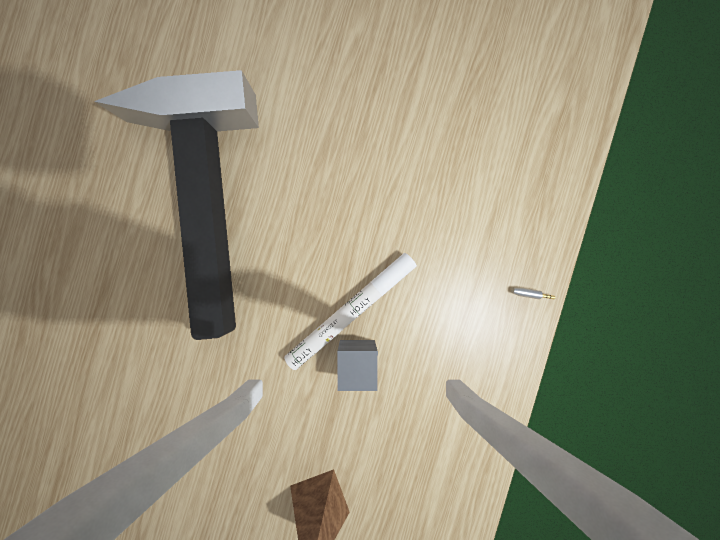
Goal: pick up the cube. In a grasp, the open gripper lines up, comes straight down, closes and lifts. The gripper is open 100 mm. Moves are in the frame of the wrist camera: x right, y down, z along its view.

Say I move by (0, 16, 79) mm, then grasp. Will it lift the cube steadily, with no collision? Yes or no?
Yes

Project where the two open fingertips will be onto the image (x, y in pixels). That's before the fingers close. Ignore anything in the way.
(296, 366) and (416, 366)
